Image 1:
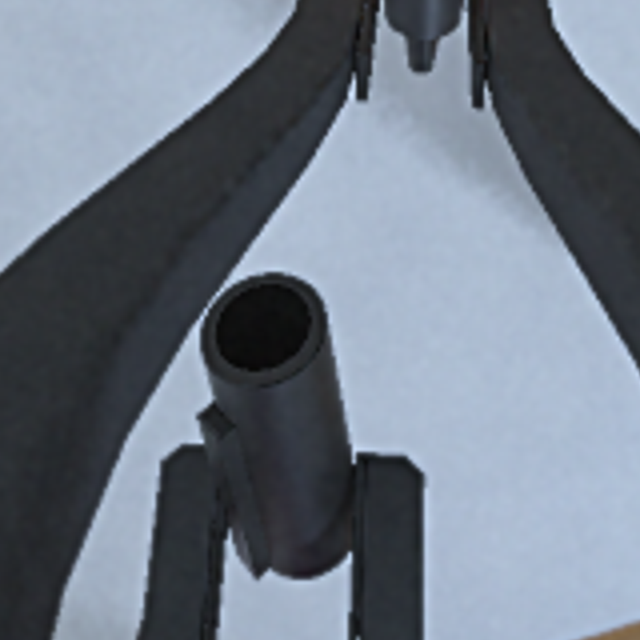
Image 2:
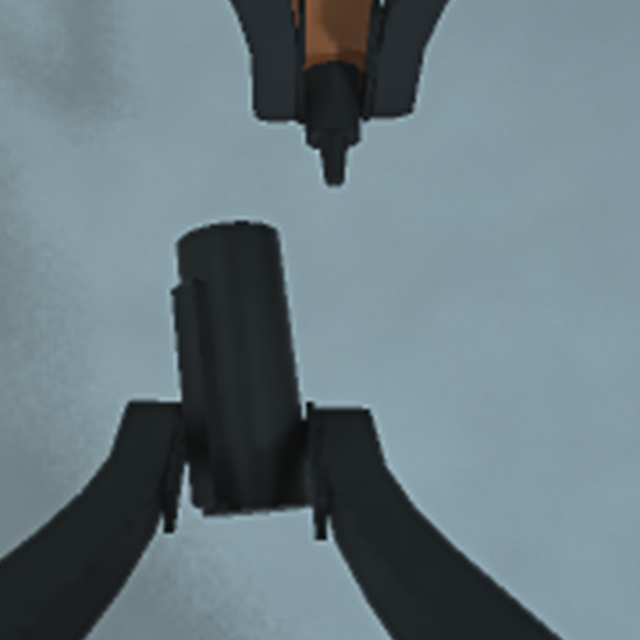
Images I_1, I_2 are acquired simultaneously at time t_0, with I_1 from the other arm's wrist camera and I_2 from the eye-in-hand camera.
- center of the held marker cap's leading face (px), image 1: (263, 325)
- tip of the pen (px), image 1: (420, 65)
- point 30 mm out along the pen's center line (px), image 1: (414, 225)
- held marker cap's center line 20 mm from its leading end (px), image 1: (286, 428)
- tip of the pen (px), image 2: (334, 183)
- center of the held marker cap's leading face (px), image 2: (227, 239)
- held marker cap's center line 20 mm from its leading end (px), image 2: (242, 370)
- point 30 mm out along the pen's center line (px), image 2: (339, 347)
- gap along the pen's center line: 19.0 mm
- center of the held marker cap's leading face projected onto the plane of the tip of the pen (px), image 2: (227, 122)
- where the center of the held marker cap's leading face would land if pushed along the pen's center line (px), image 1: (256, 213)

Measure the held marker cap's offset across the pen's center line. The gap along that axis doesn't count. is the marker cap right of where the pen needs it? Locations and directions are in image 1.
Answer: no

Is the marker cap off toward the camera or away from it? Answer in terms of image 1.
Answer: toward

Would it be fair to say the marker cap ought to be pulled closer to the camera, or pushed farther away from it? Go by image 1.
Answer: pushed

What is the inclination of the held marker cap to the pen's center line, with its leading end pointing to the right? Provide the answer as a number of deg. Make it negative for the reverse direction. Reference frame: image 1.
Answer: -6

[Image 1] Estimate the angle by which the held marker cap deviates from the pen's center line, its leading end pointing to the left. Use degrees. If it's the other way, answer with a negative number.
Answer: +6

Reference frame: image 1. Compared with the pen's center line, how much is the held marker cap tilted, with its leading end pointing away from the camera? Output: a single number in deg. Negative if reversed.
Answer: 0

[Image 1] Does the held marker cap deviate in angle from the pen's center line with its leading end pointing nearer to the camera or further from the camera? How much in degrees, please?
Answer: 0 deg
